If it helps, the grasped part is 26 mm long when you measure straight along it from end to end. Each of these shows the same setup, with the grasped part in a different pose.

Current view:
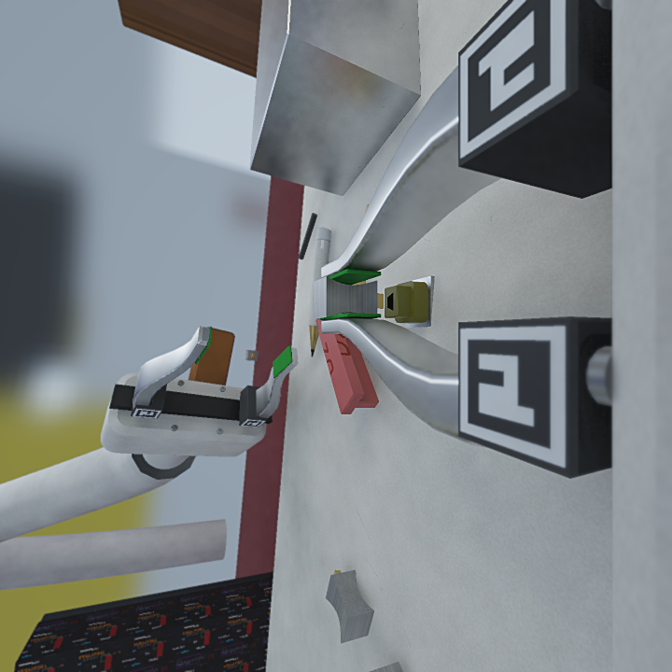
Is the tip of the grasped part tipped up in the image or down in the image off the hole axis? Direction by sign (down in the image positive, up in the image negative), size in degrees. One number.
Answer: 0

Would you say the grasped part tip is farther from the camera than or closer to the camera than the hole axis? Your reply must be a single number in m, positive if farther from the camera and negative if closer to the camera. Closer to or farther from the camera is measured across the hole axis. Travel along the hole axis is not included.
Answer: 0.0000

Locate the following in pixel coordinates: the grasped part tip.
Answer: (381, 301)

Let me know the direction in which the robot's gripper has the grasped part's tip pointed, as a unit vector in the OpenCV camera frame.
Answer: [0.92, 0.00, 0.40]

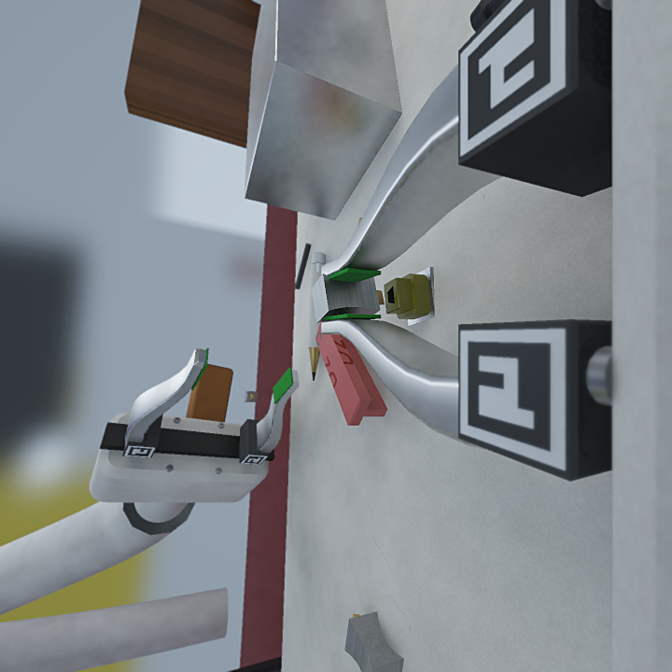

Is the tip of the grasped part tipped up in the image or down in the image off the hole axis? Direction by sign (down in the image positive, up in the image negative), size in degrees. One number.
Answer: -3

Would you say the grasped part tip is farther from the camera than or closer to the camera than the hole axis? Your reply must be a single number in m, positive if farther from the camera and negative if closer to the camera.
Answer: +0.0026

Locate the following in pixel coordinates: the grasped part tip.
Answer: (381, 299)

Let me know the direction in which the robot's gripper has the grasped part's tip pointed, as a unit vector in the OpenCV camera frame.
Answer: [0.92, -0.04, 0.39]

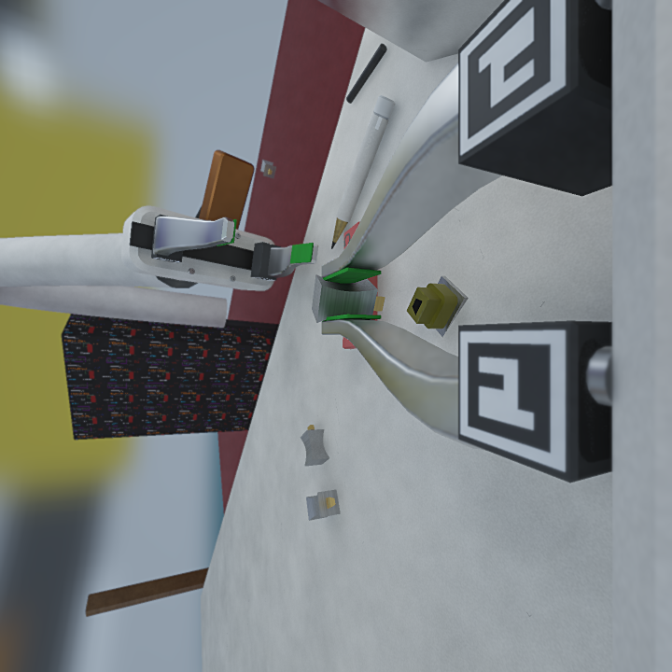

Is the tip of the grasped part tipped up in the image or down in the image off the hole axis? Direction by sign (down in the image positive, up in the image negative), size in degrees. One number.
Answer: +1

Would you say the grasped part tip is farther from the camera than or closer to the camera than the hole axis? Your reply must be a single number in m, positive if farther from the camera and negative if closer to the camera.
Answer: -0.0015

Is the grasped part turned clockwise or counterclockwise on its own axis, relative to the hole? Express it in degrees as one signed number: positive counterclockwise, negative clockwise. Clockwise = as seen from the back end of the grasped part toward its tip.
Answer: +13

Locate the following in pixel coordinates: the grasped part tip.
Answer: (382, 302)

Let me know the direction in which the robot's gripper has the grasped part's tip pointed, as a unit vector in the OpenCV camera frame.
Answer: [0.97, 0.04, 0.24]

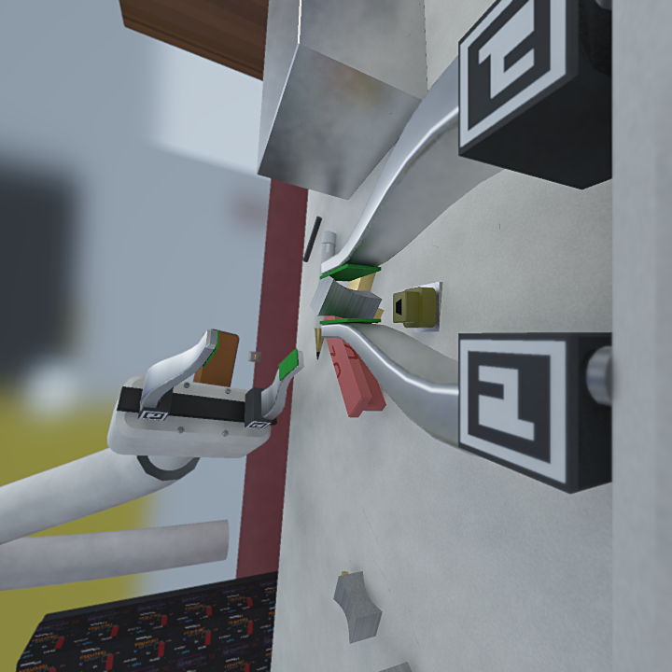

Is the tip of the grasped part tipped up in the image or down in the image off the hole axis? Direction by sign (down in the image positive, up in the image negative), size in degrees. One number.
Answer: +17

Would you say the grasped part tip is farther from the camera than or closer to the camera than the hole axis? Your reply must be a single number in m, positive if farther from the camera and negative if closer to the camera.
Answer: -0.0004

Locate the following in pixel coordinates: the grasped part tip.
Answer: (379, 315)

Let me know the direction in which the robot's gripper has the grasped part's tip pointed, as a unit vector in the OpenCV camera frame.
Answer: [0.87, 0.29, 0.39]

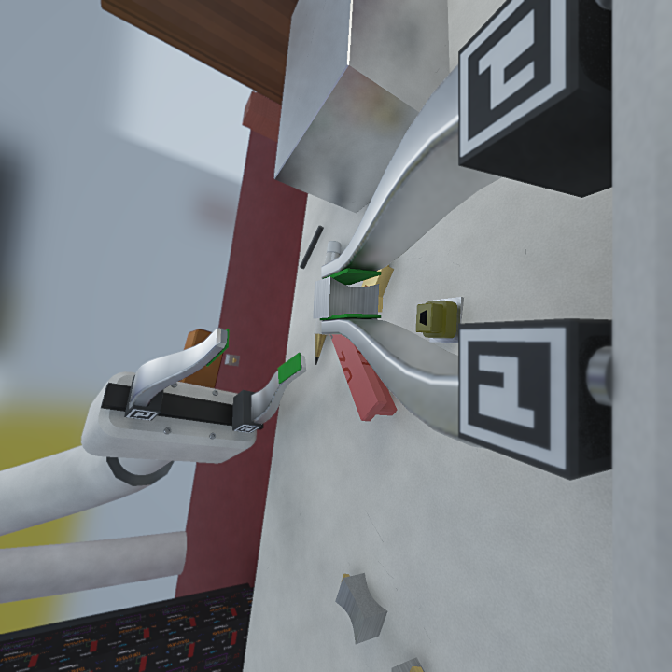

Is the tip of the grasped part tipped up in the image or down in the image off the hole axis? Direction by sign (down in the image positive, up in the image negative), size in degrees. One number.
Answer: -1

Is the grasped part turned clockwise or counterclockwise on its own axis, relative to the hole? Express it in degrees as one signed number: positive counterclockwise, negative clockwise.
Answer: -1

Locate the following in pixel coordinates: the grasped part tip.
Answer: (380, 305)

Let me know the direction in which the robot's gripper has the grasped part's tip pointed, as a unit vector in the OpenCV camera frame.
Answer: [0.89, 0.05, 0.46]

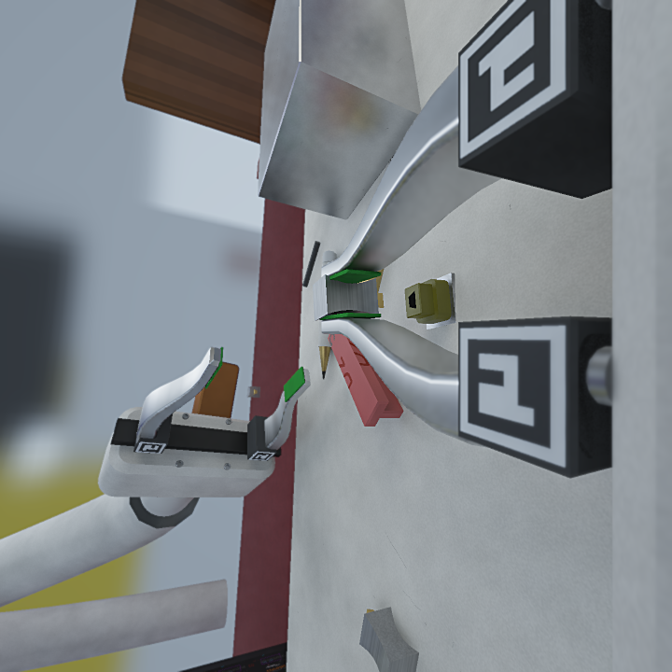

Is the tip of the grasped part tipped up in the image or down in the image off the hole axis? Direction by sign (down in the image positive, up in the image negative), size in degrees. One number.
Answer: -1

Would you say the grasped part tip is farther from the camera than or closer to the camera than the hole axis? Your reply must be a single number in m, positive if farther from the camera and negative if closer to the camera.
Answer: +0.0048

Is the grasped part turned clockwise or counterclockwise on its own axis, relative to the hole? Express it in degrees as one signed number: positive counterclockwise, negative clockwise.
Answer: +1

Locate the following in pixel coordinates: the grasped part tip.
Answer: (381, 301)

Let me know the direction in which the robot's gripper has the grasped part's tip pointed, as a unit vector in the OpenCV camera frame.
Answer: [0.92, 0.00, 0.40]

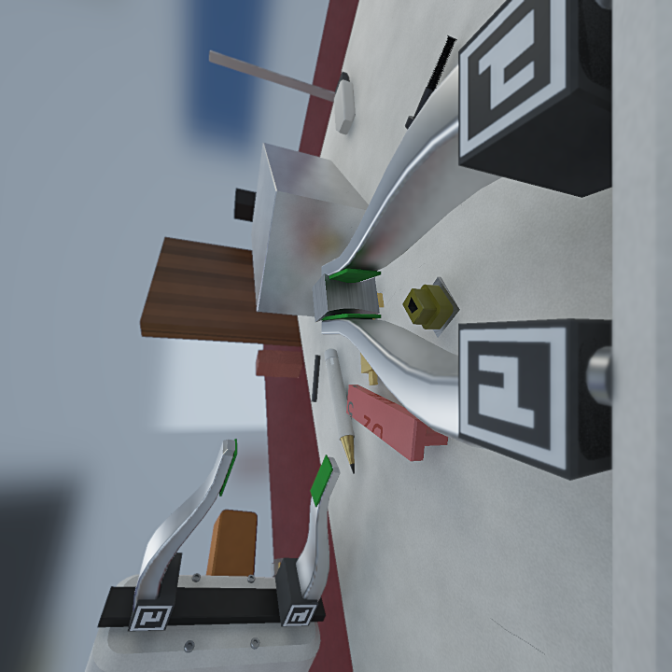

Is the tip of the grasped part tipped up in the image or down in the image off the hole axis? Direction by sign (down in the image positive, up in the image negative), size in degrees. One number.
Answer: 0

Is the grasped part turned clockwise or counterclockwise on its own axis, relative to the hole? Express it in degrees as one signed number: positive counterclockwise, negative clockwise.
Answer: -26

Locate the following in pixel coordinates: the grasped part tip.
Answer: (381, 301)

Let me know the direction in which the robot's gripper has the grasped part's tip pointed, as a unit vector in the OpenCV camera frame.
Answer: [0.92, 0.00, 0.39]
